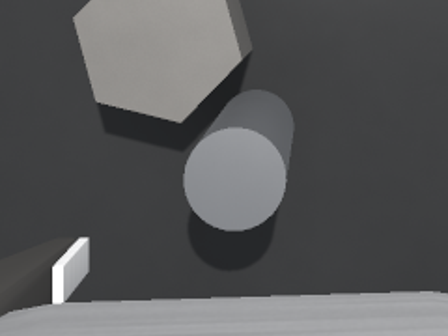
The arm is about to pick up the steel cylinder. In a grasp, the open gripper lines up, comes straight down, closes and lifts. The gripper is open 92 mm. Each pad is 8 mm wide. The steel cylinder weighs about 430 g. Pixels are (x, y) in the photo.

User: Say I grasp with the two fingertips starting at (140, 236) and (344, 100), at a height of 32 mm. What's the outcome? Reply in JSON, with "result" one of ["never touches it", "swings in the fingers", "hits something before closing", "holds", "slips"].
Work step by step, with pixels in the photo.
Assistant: Way in: clear.
The fingers overlap it by 34 mm from their tips.
Width at the pads: 32 mm
Once gripped, the pads press on it about 5° from head-on.
Weight: about 430 g
Center of mass: (247, 149), 5 mm horizontally from the middle of where it's gripped
The pads can hold that.
Answer: {"result": "holds"}
